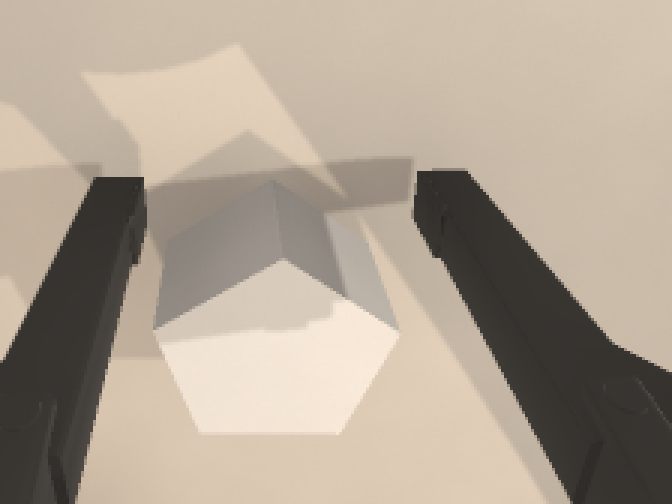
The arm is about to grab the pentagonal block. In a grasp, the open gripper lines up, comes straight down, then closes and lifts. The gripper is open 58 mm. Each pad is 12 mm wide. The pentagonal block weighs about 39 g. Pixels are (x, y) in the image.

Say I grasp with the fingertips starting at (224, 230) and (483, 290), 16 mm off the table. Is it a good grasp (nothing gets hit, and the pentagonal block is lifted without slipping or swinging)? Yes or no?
No
